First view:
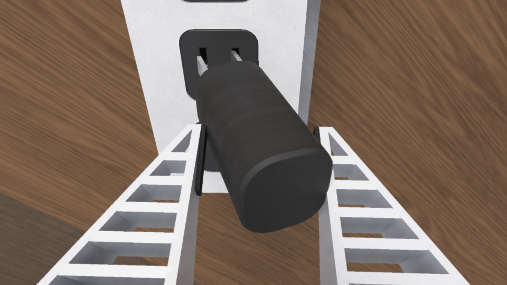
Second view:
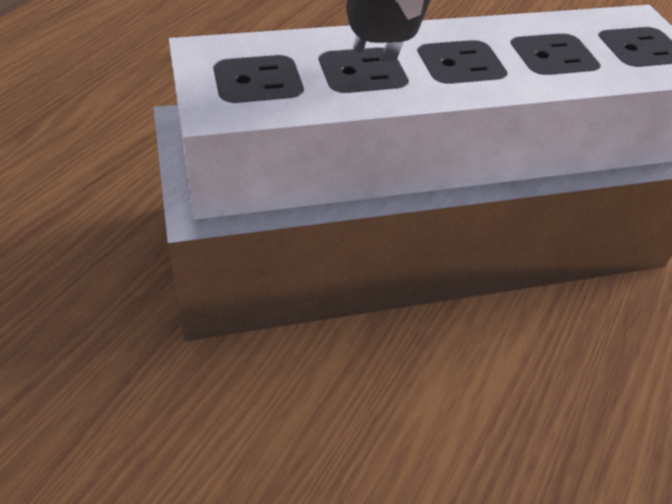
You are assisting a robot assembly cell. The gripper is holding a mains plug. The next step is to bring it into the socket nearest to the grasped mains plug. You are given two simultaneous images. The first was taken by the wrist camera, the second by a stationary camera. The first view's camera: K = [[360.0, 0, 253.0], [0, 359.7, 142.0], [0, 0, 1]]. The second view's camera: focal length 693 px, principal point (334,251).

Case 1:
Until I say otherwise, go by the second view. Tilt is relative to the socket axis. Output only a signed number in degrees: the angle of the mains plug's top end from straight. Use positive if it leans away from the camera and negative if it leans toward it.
-20

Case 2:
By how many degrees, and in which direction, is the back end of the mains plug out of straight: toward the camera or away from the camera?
20°, toward the camera

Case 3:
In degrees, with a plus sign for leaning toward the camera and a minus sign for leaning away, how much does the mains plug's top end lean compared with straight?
+20°

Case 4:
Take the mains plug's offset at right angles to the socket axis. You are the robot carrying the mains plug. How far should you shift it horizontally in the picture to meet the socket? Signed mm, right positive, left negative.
-3 mm

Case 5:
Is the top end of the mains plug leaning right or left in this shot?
Right.

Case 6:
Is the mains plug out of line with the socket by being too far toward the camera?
No
